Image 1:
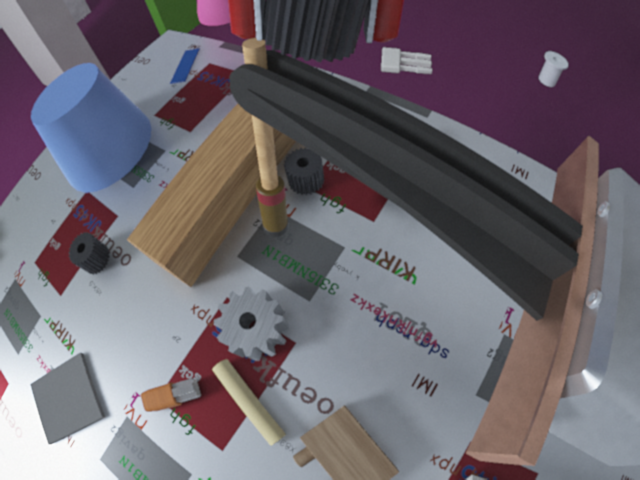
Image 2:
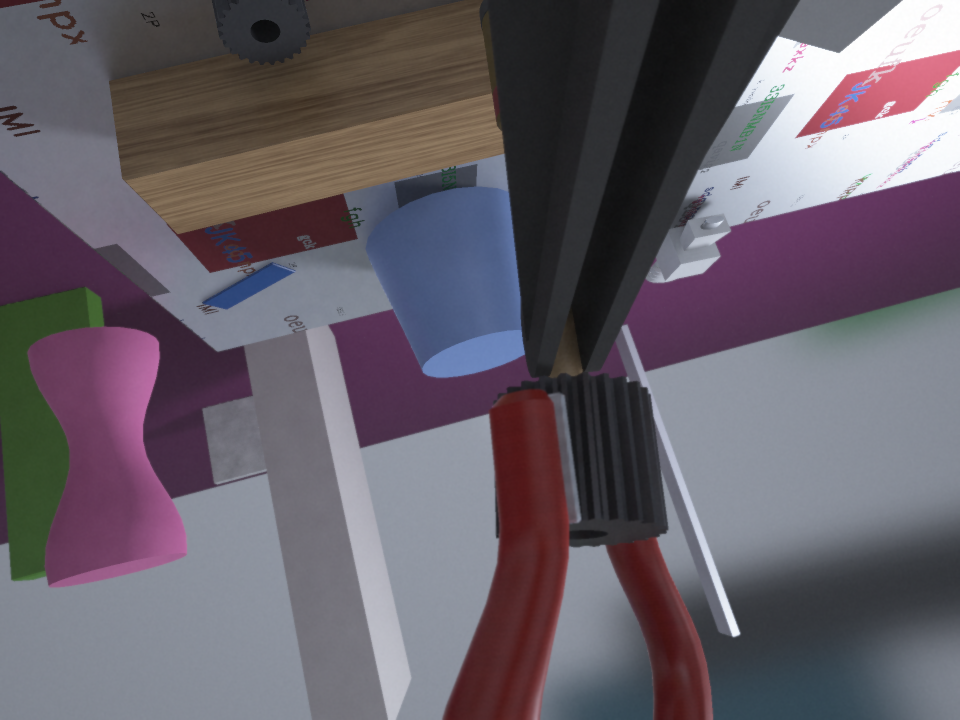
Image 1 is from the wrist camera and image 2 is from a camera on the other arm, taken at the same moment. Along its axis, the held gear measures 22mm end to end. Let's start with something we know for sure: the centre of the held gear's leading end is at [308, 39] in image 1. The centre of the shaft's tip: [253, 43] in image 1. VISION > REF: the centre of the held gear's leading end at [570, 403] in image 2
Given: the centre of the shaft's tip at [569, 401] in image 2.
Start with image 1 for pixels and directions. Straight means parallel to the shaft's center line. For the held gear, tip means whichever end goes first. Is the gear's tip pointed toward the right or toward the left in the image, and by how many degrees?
Toward the left, 9°
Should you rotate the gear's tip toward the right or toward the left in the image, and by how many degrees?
Toward the right, 9°
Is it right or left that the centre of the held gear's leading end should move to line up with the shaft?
Left
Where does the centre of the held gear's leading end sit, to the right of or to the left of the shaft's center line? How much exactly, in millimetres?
16.1 mm right
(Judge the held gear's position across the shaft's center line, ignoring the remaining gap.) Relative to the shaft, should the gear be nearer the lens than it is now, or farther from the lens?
Farther
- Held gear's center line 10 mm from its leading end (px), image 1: [314, 8]
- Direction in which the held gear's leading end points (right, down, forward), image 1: [-0.18, 0.54, 0.82]
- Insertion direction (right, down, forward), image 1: [-0.02, 0.52, 0.85]
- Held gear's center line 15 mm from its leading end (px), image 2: [577, 490]
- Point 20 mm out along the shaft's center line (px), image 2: [586, 503]
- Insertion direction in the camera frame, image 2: [-0.12, -0.94, 0.31]
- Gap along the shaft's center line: 4.4 mm
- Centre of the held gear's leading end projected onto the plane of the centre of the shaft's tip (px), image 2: [566, 378]
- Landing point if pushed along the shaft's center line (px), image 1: [308, 52]
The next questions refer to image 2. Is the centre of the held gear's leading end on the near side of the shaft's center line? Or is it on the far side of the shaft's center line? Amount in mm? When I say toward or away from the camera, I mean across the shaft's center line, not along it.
18.1 mm to the near side
